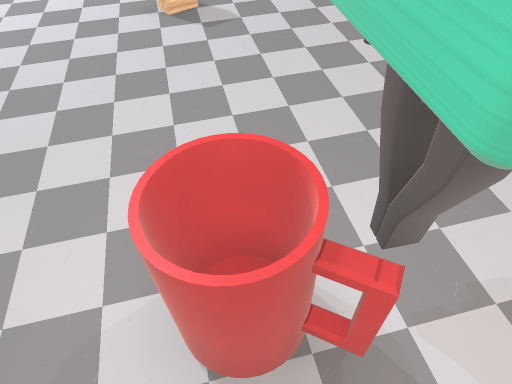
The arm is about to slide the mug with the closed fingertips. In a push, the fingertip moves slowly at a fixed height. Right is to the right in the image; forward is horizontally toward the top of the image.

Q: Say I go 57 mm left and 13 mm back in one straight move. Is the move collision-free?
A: No.
